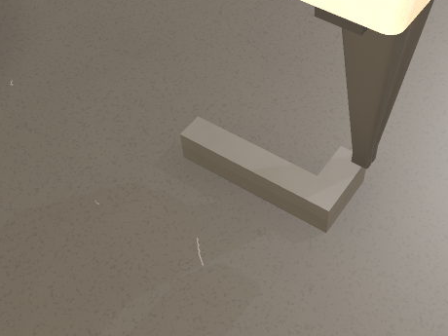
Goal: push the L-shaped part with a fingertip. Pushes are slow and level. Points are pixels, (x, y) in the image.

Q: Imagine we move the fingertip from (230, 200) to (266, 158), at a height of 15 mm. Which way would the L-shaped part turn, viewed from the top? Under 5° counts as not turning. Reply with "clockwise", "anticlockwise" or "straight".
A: clockwise
